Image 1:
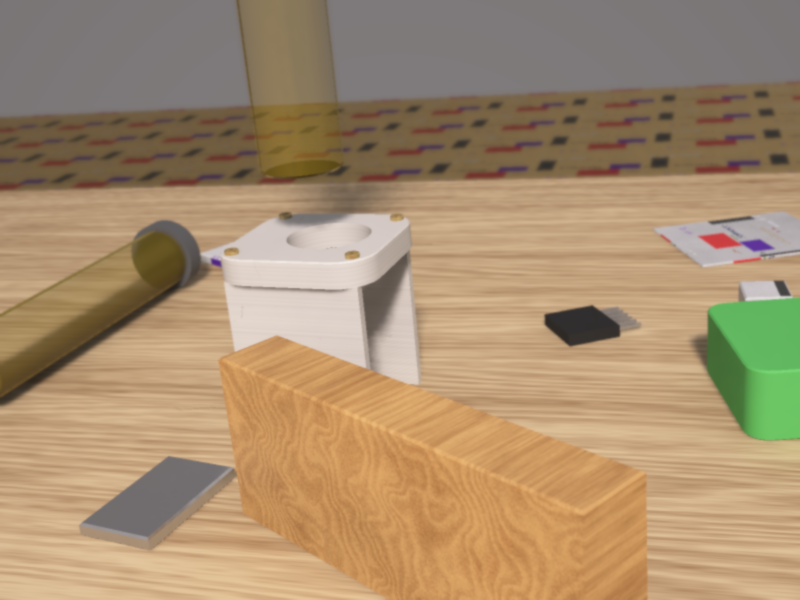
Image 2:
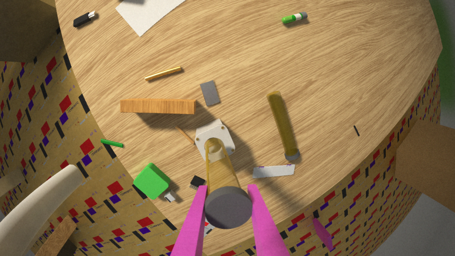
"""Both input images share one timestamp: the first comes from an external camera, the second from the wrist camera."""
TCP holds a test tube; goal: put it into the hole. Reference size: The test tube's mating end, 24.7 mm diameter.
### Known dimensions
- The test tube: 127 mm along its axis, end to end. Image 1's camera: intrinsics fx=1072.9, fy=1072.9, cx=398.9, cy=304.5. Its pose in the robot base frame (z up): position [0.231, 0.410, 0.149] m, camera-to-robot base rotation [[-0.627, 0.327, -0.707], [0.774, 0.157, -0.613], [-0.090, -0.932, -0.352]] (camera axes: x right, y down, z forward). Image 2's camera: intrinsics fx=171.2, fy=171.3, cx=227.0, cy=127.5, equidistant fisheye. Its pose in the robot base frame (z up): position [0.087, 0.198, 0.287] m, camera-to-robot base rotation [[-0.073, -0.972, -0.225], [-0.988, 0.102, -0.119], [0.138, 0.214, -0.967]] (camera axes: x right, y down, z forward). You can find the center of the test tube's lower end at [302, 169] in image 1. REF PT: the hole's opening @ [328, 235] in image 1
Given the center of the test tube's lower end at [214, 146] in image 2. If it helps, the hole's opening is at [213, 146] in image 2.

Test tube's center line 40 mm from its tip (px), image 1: [285, 28]
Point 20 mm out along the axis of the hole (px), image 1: [321, 170]
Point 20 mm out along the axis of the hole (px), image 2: [214, 151]
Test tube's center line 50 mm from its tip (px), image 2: [218, 162]
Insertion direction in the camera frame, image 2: [-0.14, -0.21, 0.97]
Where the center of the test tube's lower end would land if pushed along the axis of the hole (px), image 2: [213, 141]
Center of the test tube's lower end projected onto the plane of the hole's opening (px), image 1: [311, 241]
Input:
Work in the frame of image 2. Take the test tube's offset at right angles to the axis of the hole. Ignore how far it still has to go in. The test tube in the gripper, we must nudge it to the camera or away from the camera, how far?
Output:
Away from the camera, 6.3 mm.
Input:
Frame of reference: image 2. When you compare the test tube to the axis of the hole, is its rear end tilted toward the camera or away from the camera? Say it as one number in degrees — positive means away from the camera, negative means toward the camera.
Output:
0
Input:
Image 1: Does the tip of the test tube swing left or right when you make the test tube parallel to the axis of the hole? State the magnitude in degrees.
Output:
0°
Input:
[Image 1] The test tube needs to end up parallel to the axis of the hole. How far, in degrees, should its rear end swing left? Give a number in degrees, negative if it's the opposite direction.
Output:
0
